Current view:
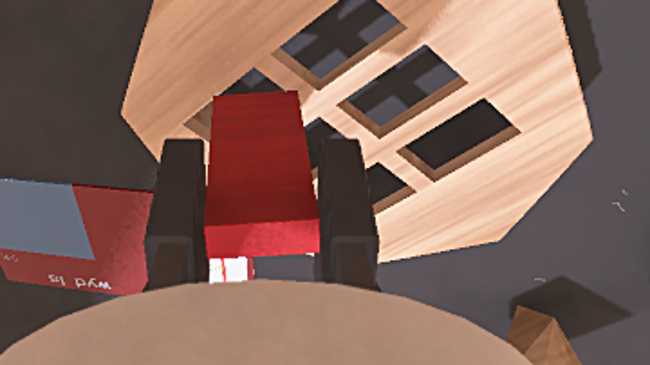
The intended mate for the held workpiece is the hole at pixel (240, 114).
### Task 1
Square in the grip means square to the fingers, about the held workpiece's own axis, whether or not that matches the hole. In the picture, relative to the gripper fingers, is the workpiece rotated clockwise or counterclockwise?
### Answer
It's rotated counterclockwise.

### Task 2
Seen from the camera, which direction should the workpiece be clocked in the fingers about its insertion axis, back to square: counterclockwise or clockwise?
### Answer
clockwise

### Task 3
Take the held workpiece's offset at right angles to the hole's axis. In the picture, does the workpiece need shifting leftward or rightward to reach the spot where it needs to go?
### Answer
It needs shifting leftward.

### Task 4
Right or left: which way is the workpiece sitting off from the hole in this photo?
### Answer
right

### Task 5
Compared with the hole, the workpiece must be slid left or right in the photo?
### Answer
Left

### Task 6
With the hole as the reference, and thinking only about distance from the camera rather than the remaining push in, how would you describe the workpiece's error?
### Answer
Closer to the camera than the target

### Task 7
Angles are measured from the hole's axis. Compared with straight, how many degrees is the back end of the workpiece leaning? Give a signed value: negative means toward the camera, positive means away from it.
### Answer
-22°

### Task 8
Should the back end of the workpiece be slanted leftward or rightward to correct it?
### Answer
It should be slanted leftward.

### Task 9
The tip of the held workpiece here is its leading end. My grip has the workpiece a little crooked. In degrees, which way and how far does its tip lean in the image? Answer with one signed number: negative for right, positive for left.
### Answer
5°

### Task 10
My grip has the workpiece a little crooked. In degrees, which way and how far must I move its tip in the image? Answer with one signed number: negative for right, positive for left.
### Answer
-5°

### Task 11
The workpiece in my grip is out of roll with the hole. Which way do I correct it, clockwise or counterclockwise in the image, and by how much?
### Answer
Counterclockwise, by 44°.

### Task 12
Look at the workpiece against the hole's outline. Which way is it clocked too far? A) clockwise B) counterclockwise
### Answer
A
